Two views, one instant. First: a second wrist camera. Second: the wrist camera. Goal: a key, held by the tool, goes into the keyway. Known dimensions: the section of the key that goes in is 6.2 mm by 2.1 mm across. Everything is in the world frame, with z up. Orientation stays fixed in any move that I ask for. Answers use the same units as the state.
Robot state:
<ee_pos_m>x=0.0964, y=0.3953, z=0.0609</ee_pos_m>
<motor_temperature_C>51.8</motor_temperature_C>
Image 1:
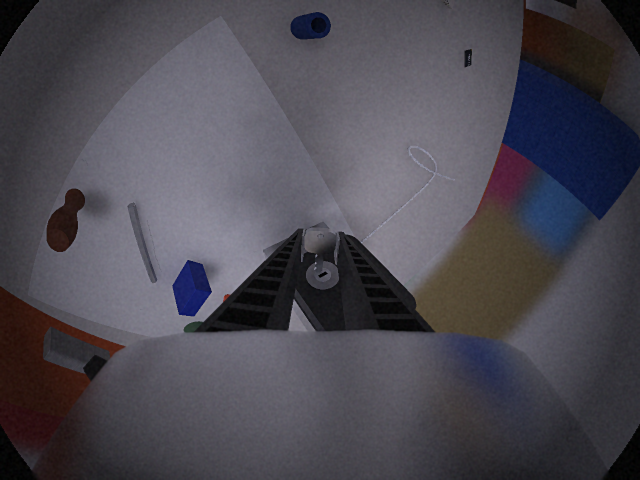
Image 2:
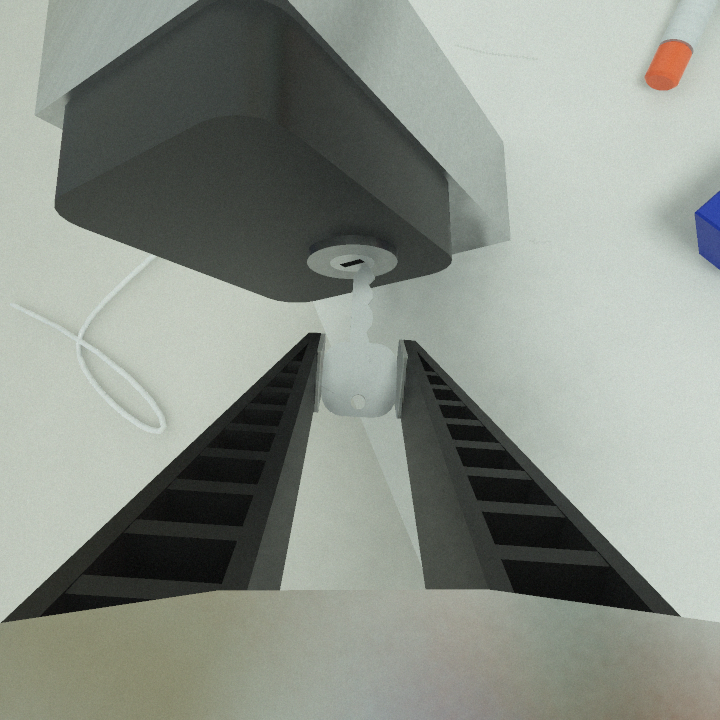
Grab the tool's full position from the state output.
x=0.0964, y=0.3953, z=0.0609
